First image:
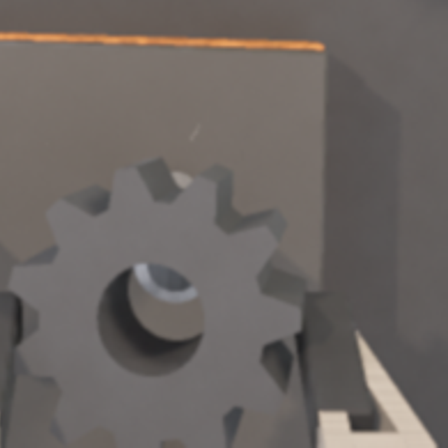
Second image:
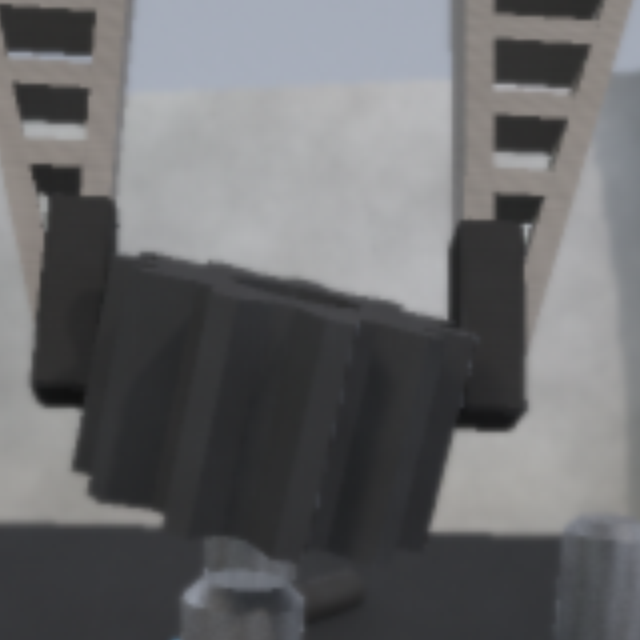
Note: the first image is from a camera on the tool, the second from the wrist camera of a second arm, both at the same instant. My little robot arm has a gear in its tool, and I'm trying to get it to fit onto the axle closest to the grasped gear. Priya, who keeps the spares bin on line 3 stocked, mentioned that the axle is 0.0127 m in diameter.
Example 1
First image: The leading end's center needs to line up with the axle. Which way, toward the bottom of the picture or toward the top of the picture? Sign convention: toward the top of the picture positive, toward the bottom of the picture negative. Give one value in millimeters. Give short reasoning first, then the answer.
Leading end at (175, 290), axle at (175, 262)
Gap along the axis ≈ 7.8 mm
Pushed straight on, it lands at (174, 276)
Its miss has a component of 14.2 px toward the bottom of the picture
Scale that way ≈ 6.77 px/mm
Offset = 14.2 / 6.77 = 2.1 mm
So: 2.1
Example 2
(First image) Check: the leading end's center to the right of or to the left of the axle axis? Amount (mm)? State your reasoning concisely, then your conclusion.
Leading end at (175, 290), axle at (175, 262)
Gap along the axis ≈ 7.8 mm
Pushed straight on, it lands at (174, 276)
Its miss has a component of 0.5 px left
Scale that way ≈ 6.65 px/mm
Offset = 0.5 / 6.65 = 0.1 mm
So: left, 0.1 mm
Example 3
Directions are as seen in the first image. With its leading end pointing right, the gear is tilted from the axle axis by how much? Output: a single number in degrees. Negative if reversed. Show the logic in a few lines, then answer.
Leading end at (175, 290)
20 mm back along its center line: (153, 316)
If it were straight, that would be at (177, 330)
The difference has a component of 24.4 px left
At about 7.83 px/mm, that's 24.4 / 7.83 = 3.1 mm
Its tail end leans asin(3.1 / 20) = 9° that way, so its leading end points right
So: 9
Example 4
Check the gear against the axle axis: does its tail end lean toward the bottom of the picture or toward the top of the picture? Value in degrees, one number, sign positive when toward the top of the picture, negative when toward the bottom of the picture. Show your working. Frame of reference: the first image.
Leading end at (175, 290)
20 mm back along its center line: (153, 316)
If it were straight, that would be at (177, 330)
The difference has a component of 13.7 px toward the top of the picture
At about 8.0 px/mm, that's 13.7 / 8.0 = 1.7 mm
Its tail end leans asin(1.7 / 20) = 5° that way, so its leading end points toward the bottom of the picture
So: 5
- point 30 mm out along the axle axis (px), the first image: (178, 318)
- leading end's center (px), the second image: (249, 502)
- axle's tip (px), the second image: (244, 580)
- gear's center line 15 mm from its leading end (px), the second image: (280, 364)
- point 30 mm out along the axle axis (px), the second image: (261, 290)
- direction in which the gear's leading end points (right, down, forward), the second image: [-0.22, 0.96, 0.20]
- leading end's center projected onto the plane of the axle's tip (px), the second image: (245, 575)
